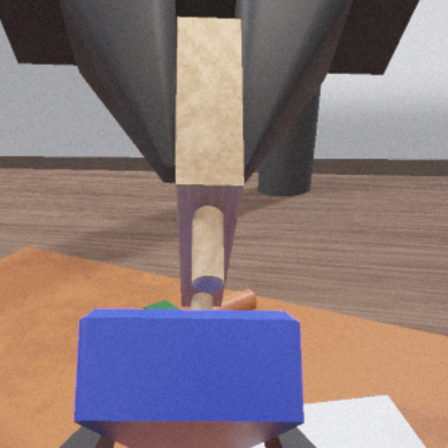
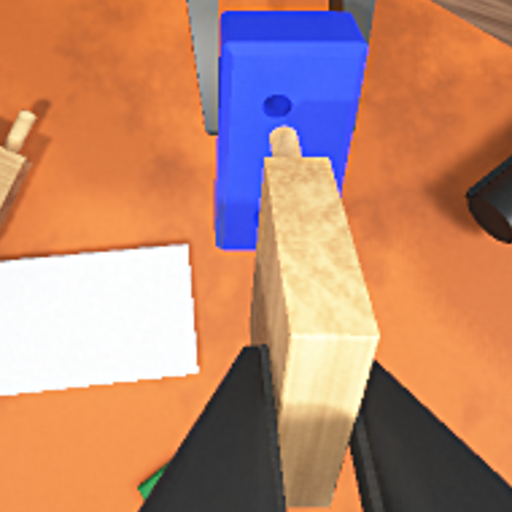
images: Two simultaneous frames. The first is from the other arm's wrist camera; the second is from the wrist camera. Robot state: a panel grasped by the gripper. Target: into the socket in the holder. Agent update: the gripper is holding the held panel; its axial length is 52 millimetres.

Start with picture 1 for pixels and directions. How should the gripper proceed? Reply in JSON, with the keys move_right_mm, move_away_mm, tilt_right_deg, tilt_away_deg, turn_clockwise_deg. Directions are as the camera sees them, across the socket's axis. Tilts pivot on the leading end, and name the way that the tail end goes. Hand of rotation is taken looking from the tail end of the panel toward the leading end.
{"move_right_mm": 0.0, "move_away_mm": 0.0, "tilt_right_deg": 0, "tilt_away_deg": 0, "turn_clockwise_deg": 0}
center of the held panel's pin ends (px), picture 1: [204, 322]
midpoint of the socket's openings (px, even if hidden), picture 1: [204, 366]
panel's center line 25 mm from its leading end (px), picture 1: [204, 225]
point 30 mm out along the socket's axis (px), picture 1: [204, 246]
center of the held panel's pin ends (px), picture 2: [276, 196]
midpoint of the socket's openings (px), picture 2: [271, 165]
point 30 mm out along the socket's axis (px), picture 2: [286, 265]
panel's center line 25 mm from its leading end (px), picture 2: [290, 289]
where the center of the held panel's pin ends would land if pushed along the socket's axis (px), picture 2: [271, 165]
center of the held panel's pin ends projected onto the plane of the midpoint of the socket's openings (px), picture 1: [204, 366]

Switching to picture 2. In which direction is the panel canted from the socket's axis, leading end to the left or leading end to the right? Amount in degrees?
0 degrees
